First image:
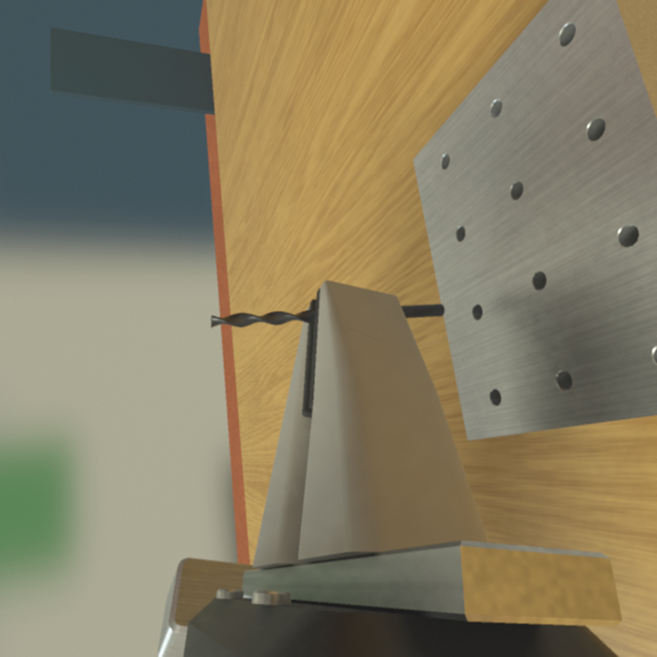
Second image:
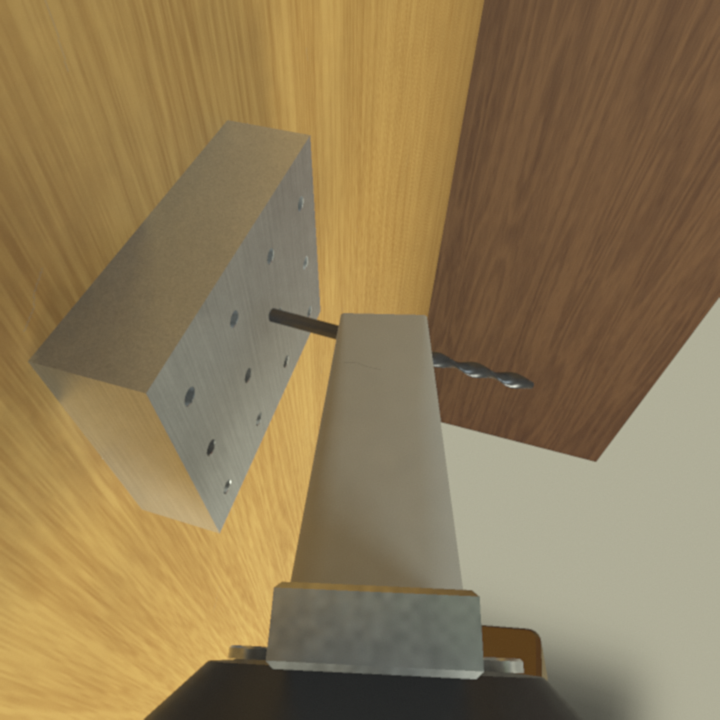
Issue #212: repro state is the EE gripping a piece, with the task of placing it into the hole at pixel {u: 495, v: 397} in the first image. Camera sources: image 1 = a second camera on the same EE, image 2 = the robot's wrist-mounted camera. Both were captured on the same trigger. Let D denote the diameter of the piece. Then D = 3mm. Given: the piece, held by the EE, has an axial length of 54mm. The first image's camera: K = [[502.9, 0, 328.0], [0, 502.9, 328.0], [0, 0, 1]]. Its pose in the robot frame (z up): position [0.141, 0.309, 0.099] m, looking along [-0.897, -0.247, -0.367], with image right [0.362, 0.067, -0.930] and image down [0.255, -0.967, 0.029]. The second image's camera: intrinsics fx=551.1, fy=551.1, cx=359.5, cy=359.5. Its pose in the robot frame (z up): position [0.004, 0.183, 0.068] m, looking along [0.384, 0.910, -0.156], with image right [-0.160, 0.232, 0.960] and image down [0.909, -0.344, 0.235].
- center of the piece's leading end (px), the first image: [441, 310]
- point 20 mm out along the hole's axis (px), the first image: [419, 404]
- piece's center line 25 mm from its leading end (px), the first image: [346, 314]
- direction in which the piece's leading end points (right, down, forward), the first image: [0.92, -0.06, 0.38]
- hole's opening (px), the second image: [189, 396]
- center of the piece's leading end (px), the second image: [270, 314]
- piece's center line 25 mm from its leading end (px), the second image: [386, 345]
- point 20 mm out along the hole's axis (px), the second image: [288, 423]
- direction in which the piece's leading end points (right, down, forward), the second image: [-0.95, -0.26, 0.17]
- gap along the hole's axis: 8 mm
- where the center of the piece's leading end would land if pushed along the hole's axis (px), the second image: [235, 306]
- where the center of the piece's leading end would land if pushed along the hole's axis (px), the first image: [469, 309]
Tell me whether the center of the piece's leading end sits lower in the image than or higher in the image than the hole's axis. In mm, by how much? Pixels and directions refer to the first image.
21 mm higher
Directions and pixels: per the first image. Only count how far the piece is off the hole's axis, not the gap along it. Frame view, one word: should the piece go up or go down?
down
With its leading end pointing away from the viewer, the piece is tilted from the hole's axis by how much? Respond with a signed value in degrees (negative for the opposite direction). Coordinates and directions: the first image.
1
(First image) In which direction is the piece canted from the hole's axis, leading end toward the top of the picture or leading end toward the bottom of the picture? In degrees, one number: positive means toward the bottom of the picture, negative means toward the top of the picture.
-2
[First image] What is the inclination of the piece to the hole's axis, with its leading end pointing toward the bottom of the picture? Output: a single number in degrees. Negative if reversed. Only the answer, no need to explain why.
-2
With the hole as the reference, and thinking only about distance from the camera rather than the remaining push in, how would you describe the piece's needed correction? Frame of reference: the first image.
Closer to the camera
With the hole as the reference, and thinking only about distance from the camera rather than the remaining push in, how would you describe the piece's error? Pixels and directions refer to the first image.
Further from the camera than the target
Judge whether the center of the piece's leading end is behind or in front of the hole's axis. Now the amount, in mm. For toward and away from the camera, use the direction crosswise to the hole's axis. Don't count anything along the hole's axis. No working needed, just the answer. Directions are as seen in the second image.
10 mm behind
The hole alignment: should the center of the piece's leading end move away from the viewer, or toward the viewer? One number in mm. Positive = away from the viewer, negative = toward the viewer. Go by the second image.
-10
